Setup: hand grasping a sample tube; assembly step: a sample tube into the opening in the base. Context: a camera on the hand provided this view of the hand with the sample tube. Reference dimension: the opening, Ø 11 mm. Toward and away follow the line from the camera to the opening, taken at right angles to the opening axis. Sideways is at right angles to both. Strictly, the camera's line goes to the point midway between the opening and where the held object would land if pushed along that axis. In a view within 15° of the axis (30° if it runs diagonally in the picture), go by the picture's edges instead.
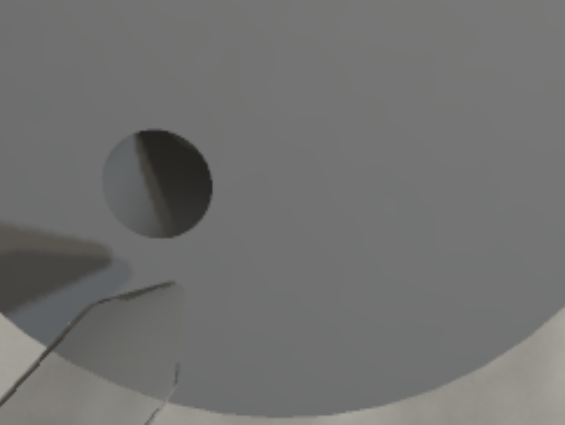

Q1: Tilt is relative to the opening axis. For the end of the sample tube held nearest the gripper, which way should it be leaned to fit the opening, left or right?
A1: right
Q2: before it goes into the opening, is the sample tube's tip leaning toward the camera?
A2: yes
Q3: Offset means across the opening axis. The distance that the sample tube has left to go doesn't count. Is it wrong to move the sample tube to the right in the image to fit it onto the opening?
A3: Yes
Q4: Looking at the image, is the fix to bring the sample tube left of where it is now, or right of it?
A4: The fix is to bring it left.
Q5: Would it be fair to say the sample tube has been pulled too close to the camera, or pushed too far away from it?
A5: pushed
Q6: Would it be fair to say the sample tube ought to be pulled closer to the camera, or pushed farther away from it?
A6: pulled
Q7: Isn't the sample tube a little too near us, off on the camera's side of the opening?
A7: No
